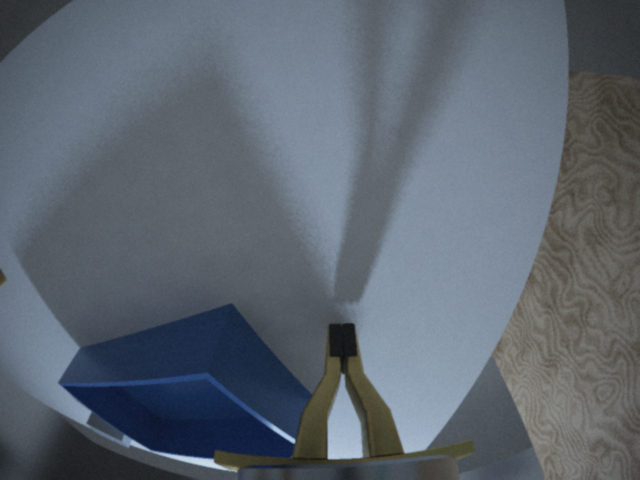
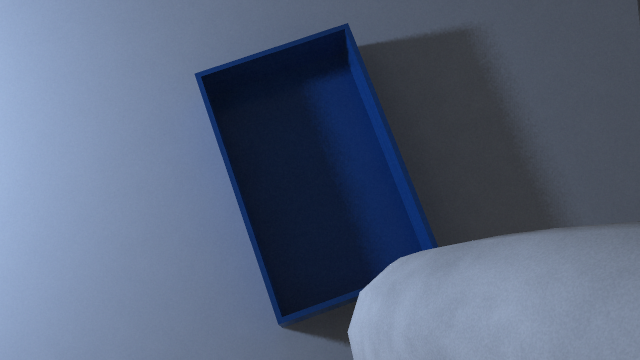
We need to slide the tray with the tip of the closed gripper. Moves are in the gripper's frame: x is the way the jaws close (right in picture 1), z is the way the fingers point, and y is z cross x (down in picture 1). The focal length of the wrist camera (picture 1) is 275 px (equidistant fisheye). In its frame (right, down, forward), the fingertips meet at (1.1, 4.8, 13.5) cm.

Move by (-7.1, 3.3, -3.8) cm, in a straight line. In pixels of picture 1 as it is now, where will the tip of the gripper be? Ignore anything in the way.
(212, 415)

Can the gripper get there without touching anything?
No.

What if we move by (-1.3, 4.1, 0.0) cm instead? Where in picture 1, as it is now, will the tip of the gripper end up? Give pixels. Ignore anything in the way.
(316, 370)

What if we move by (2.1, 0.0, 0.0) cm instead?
(380, 333)

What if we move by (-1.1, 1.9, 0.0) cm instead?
(320, 353)
